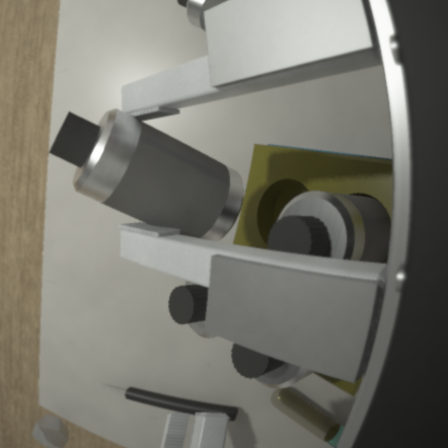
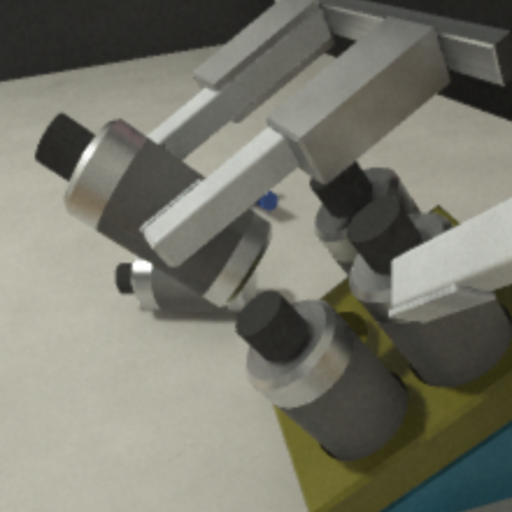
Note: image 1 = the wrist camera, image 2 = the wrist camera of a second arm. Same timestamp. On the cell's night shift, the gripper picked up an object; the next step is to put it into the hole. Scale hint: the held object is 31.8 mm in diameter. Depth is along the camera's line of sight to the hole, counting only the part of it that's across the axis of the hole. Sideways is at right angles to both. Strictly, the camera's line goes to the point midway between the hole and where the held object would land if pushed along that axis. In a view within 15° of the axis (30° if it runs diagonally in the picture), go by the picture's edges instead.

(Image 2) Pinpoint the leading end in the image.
x=249, y=268

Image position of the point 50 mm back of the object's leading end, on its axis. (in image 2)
x=106, y=174

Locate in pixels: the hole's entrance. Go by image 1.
x=284, y=215

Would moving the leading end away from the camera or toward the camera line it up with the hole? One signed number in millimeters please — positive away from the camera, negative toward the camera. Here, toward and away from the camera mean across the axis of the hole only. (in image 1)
-0.4

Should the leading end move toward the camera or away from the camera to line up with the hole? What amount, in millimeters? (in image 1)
toward, 0.4 mm

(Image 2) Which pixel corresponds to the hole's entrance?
x=327, y=348

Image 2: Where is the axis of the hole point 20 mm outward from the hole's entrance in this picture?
x=296, y=315

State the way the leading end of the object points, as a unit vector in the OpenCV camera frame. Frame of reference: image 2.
[0.81, 0.49, 0.34]

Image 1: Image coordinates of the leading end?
x=220, y=209

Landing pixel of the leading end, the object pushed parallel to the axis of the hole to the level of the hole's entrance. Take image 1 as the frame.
x=283, y=212

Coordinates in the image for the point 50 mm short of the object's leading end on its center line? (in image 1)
x=104, y=154

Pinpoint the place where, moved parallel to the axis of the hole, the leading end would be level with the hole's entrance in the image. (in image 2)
x=325, y=347

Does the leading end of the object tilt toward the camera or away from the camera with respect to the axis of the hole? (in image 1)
toward

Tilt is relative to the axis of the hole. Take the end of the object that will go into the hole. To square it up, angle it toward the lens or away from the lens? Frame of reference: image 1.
Away from the lens

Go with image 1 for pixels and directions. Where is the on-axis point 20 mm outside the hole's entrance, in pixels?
x=259, y=214
